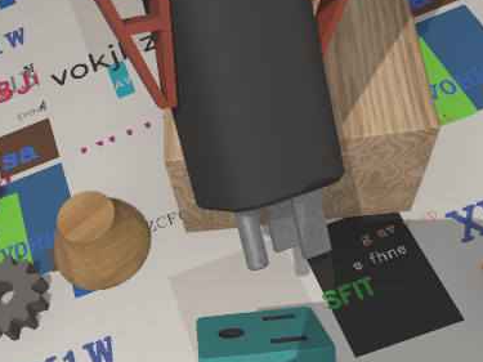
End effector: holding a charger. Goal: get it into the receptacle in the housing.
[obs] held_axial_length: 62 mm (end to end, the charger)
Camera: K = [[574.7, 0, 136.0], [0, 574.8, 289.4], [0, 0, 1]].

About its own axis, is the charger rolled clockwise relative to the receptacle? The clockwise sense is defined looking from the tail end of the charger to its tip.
No
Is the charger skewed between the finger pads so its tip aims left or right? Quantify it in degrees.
4 degrees right
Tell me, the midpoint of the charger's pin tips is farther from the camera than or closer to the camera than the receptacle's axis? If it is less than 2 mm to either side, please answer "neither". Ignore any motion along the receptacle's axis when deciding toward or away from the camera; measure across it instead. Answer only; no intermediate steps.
Farther
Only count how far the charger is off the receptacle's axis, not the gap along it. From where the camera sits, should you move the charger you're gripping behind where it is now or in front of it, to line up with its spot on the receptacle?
In front
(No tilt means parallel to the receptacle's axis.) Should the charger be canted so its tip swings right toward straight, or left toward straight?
Left
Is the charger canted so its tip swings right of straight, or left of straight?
Right
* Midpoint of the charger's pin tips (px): x=281, y=259
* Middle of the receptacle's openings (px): x=258, y=330
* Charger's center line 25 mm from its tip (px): x=256, y=149
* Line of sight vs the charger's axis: 75 degrees
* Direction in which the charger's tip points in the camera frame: [0.28, 0.93, 0.25]
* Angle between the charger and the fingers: 19 degrees
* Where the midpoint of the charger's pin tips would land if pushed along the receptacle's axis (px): x=285, y=308
